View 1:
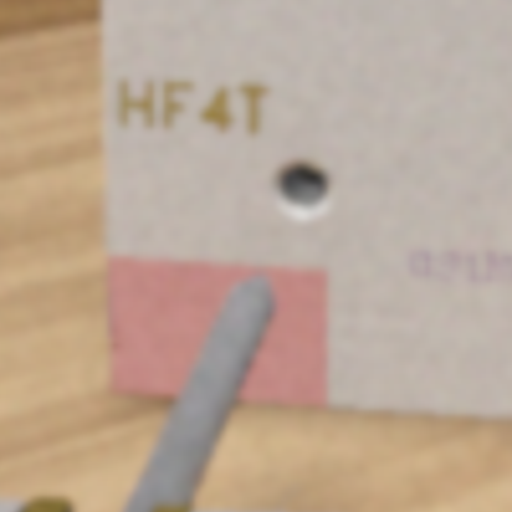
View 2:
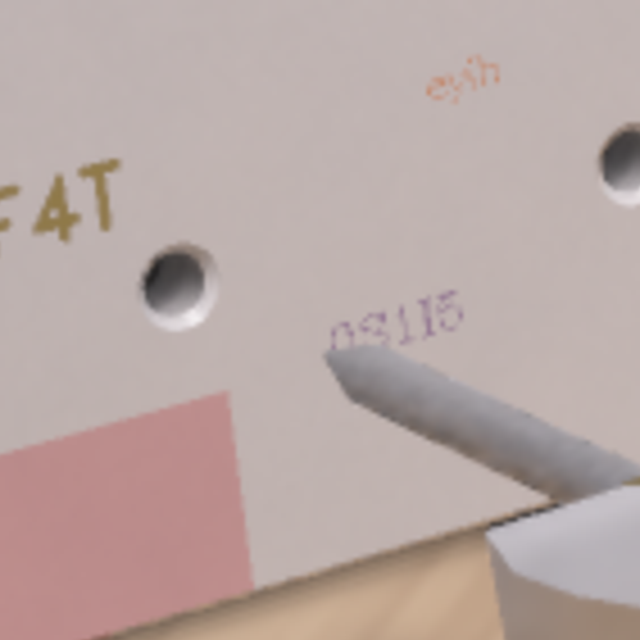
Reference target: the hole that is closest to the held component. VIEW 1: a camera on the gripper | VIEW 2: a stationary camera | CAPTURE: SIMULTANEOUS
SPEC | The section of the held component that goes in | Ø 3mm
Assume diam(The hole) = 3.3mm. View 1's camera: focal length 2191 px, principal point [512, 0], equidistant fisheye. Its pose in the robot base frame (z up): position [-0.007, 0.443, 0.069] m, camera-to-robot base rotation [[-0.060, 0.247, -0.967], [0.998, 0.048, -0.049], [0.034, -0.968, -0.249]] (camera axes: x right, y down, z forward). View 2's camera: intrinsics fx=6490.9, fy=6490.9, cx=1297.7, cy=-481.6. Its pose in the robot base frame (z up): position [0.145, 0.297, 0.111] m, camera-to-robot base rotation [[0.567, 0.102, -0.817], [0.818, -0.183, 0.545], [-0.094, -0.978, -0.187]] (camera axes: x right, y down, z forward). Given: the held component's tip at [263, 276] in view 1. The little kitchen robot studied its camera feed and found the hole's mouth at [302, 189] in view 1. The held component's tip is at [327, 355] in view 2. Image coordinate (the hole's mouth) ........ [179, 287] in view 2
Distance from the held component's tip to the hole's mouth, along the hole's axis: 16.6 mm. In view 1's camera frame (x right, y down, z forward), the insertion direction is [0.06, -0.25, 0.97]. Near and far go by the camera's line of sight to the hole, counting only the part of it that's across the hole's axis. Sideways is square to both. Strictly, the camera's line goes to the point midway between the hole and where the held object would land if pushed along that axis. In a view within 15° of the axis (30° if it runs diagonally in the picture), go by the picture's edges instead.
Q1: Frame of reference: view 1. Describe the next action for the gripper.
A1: It's lined up and straight, so guide it straight in.
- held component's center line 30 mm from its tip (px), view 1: [163, 496]
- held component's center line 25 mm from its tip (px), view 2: [574, 472]
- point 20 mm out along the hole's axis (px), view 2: [358, 370]
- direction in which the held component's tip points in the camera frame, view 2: [-0.57, -0.10, 0.82]
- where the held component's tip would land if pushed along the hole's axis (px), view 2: [180, 286]
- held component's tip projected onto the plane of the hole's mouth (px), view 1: [303, 189]
